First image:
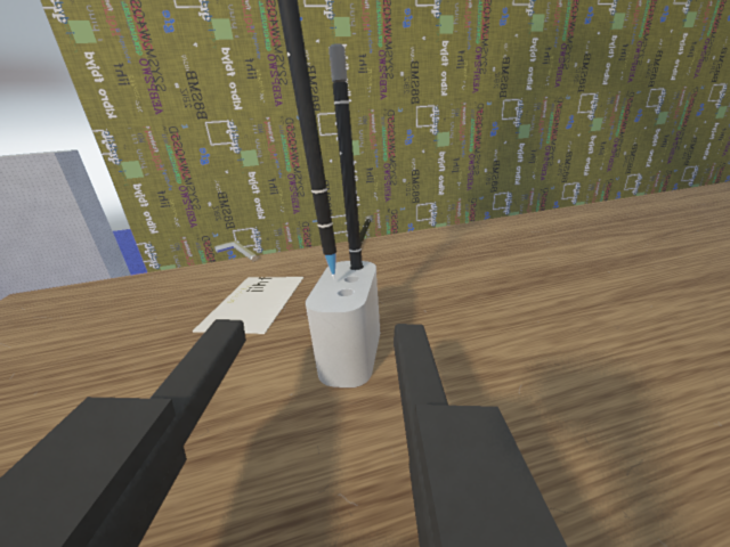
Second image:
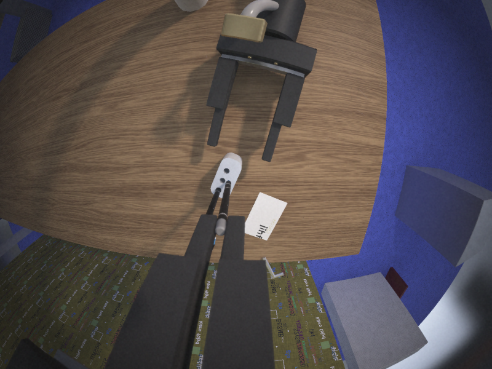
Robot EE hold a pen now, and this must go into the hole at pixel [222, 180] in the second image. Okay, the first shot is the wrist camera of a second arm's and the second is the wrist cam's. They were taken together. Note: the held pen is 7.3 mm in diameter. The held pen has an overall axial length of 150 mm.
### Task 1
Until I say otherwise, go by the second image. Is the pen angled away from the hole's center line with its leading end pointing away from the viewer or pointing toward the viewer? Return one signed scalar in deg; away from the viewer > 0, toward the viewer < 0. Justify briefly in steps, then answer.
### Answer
If it were straight, the pen would be seen about 18° from end-on
It's seen about 14° from end-on
Its back end leans 18 - 14 = 4° toward the viewer, so its leading end points away from the viewer
Answer: 4
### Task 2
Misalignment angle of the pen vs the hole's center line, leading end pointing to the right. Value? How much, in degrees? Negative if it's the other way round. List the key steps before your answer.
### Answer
Leading end at [228, 180]
50 mm back along its center line: [227, 190]
If it were straight, that would be at [225, 192]
The difference has a component of 0.8 px to the right
At about 0.86 px/mm, that's 0.8 / 0.86 = 0.9 mm
Its back end leans asin(0.9 / 50) = 1° that way, so its leading end points to the left
Answer: -1
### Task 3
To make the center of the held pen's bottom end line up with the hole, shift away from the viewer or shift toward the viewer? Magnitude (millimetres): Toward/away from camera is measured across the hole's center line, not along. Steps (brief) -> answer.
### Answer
The second image: leading end at [228, 180], hole at [222, 180]
The first image: leading end at [334, 280], hole at [351, 278]
Let g be the gap along the axis, d the offset away from the second image's camera, and s the offset to the right in the second image
s ≈ 8.6 mm
In the second image it looks -4.4 mm out along the axis: 0.32 g + 0.95 d - 0.05 s = -4.4
In the first image it looks 0.2 mm out along the axis: 0.9 g + 0.43 d + 0.07 s = 0.2
Solving: g = 1.8 mm, d = -4.8 mm
Answer: away, 4.8 mm
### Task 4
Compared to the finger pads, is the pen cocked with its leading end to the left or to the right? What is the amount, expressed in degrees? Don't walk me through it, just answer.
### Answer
left, 3°
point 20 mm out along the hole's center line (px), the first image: [348, 245]
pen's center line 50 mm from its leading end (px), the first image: [319, 189]
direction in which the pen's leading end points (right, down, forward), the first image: [0.10, 0.87, 0.49]
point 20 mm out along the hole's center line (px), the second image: [220, 185]
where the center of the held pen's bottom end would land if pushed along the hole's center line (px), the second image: [229, 179]
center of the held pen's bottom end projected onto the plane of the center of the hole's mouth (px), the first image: [335, 283]
